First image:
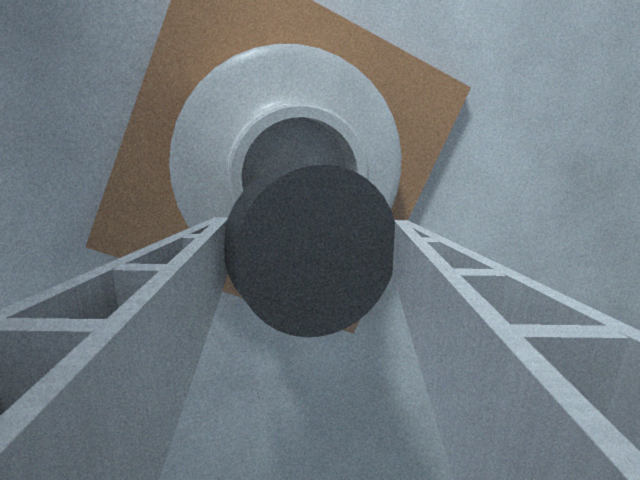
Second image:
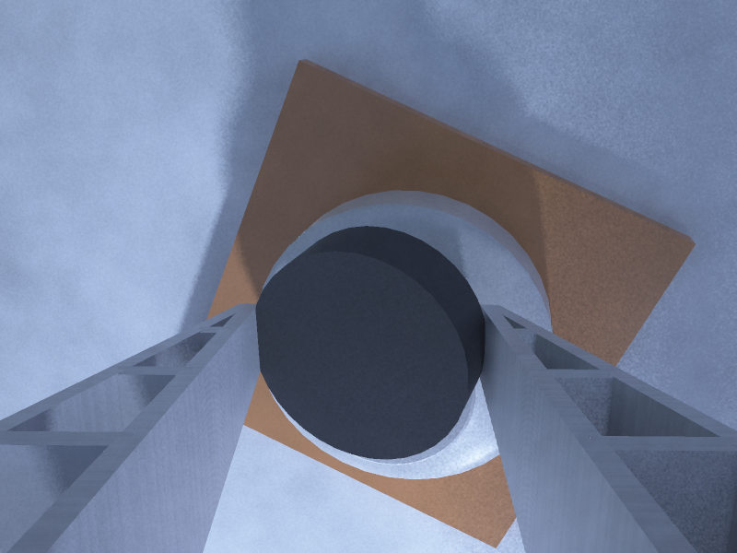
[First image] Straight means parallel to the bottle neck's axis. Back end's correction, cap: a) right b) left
b

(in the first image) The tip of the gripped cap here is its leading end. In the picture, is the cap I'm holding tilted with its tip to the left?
Yes

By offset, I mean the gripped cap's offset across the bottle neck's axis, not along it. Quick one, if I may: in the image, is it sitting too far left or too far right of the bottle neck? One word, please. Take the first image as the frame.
left

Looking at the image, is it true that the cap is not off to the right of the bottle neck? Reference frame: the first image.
Yes

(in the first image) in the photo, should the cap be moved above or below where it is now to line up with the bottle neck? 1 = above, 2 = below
1

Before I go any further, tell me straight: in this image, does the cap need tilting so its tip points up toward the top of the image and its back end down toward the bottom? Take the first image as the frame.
Yes

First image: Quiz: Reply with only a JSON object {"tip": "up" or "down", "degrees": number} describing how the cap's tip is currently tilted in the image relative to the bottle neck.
{"tip": "down", "degrees": 4.1}

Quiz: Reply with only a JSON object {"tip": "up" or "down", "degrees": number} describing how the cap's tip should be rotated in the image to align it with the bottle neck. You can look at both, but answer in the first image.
{"tip": "up", "degrees": 4.1}
